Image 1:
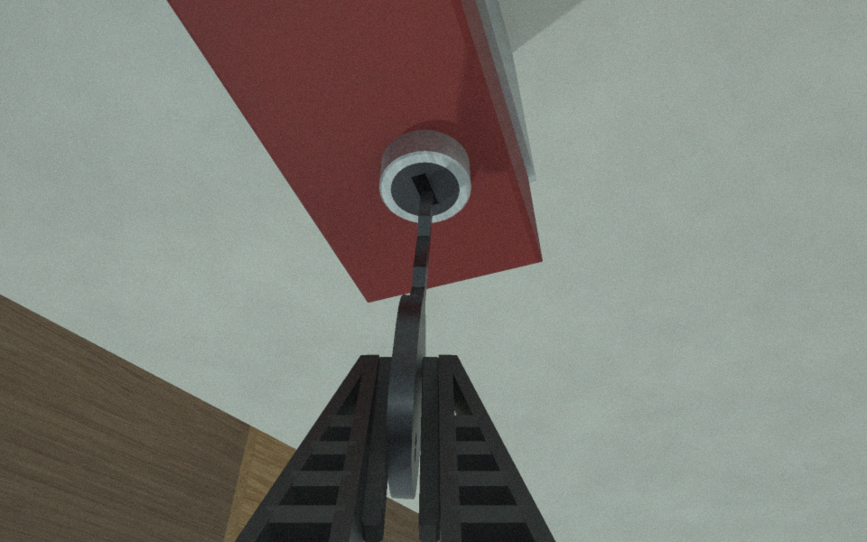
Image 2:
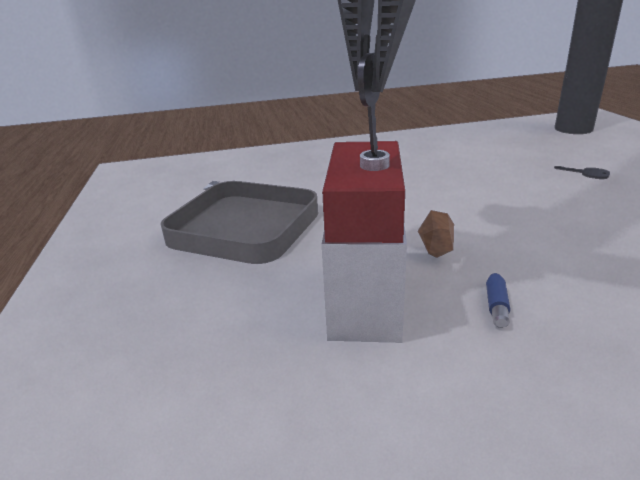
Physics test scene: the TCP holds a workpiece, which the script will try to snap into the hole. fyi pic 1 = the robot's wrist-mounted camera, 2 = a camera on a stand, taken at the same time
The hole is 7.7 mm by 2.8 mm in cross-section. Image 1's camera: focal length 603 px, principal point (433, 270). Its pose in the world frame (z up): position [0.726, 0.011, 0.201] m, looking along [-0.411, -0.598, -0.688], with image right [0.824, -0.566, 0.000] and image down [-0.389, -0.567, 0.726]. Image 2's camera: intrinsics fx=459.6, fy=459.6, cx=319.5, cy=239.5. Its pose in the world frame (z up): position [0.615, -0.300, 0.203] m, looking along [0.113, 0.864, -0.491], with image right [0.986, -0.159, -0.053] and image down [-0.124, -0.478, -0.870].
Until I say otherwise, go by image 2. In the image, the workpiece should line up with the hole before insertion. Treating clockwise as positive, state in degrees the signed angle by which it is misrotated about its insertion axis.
+19°

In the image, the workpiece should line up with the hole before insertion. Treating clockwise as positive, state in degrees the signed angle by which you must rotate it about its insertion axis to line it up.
-19°

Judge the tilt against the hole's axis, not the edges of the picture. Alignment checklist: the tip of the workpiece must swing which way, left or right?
left

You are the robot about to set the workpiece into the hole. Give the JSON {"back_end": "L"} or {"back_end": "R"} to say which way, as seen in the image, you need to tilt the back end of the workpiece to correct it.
{"back_end": "R"}

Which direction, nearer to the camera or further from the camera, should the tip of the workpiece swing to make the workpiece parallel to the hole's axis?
nearer

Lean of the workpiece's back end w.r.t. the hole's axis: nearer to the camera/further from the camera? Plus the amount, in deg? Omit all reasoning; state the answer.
nearer, 2°

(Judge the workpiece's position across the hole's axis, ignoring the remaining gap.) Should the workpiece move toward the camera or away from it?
away
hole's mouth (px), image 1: (425, 190)
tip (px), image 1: (427, 195)
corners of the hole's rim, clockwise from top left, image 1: (411, 177), (425, 173), (438, 203), (425, 207)
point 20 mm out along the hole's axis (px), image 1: (424, 266)
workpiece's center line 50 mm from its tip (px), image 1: (404, 444)
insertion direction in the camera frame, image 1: [0.00, -0.73, 0.69]
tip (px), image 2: (374, 154)
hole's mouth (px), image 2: (374, 154)
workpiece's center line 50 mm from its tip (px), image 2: (368, 65)
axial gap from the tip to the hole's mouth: 0.3 mm
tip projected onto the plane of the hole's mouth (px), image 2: (374, 154)
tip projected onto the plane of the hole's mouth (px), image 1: (427, 194)

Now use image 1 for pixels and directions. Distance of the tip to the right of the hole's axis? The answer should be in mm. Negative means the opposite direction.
0.5
